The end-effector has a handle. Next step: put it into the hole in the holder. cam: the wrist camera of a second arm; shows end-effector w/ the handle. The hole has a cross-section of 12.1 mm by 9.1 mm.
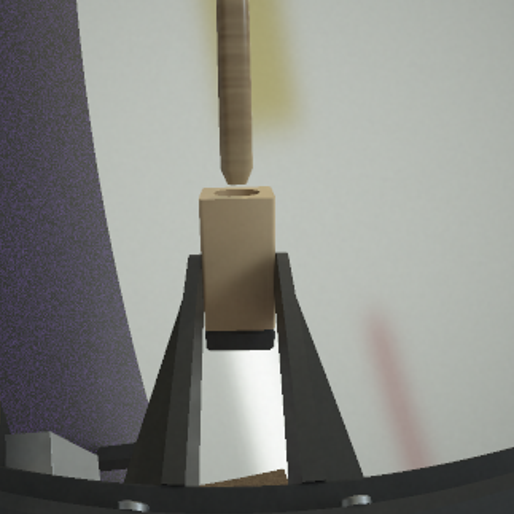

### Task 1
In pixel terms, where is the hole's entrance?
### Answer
[236, 192]

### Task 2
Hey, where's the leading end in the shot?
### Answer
[237, 183]

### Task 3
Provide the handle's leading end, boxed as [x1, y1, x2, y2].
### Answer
[227, 182, 246, 185]

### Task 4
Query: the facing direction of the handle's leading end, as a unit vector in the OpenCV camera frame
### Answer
[0.02, 0.98, 0.21]

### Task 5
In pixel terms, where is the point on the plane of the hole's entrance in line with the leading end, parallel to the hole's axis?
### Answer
[237, 194]

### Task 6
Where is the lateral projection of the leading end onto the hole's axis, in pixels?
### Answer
[236, 182]

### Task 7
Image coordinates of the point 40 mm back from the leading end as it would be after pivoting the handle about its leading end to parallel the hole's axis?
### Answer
[233, 26]

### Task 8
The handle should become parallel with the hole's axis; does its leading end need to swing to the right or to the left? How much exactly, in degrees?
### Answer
0°

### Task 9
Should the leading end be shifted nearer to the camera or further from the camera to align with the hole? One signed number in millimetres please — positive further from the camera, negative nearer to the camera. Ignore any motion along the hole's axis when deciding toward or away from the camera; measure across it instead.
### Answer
+2.1
